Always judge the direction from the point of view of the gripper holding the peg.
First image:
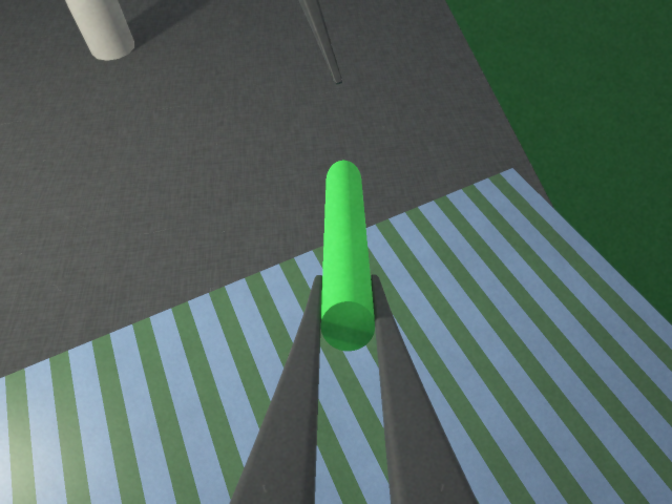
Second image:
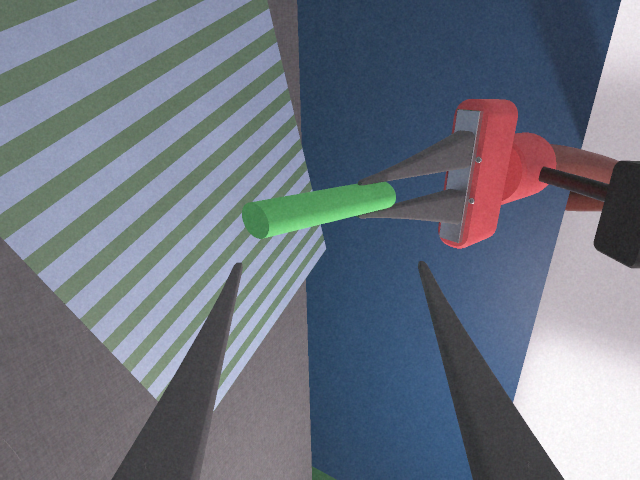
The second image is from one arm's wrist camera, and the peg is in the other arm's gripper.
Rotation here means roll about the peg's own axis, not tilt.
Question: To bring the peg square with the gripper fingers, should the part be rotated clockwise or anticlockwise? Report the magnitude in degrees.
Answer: 2 deg clockwise
